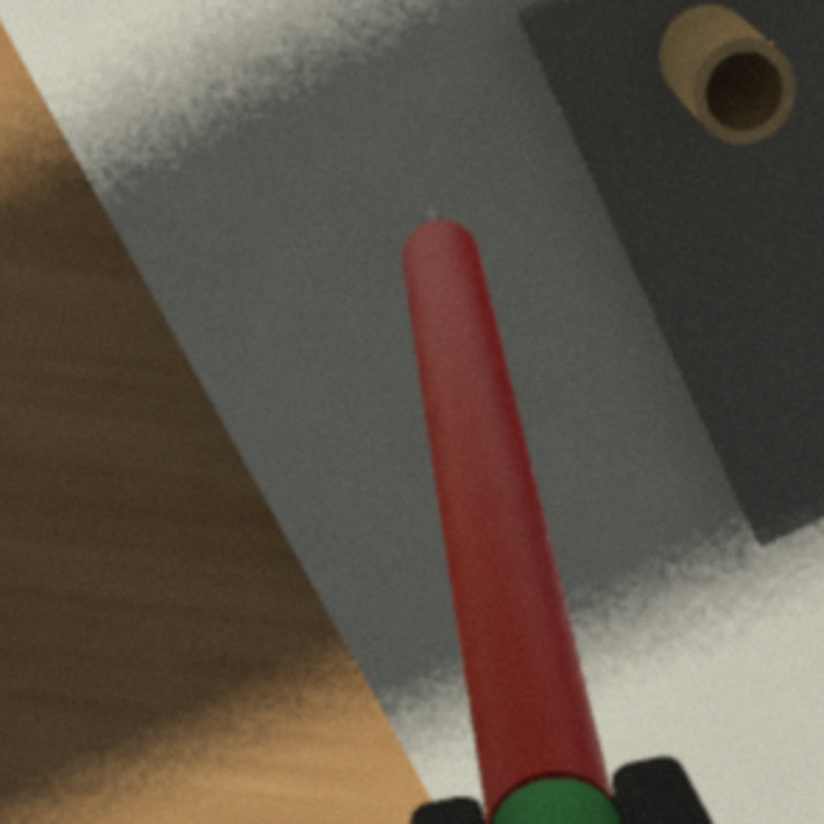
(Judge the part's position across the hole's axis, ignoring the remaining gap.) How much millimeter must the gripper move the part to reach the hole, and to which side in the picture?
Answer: 39 mm to the right

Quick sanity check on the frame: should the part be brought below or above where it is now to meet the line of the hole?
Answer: Above

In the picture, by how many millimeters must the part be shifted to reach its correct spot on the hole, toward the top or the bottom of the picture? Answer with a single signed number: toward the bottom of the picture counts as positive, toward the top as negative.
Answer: -7 mm

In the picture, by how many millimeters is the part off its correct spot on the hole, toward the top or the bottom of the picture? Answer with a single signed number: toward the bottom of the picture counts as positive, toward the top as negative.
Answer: +7 mm

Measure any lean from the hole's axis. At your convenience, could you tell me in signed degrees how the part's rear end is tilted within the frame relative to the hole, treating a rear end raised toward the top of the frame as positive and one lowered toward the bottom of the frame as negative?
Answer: -3°

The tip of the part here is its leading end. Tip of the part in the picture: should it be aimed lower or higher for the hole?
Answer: lower
